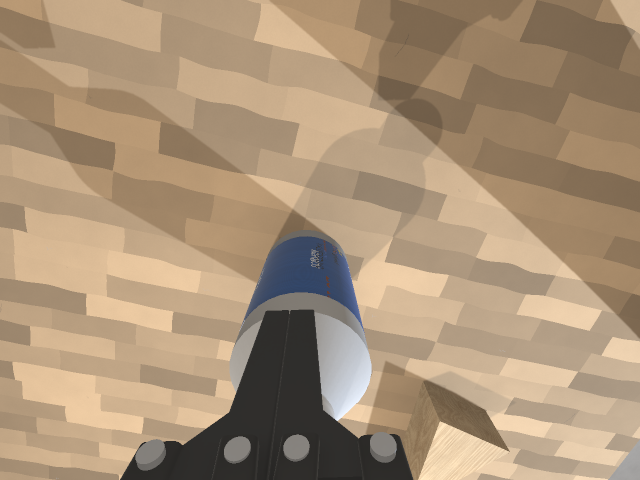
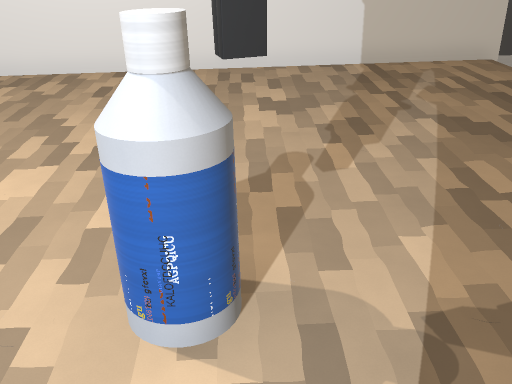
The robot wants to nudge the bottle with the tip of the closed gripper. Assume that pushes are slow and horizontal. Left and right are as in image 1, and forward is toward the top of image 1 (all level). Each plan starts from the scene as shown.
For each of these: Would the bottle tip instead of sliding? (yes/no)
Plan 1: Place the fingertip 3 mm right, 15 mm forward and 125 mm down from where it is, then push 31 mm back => no
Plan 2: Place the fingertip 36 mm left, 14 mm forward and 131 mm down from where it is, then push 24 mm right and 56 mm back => no
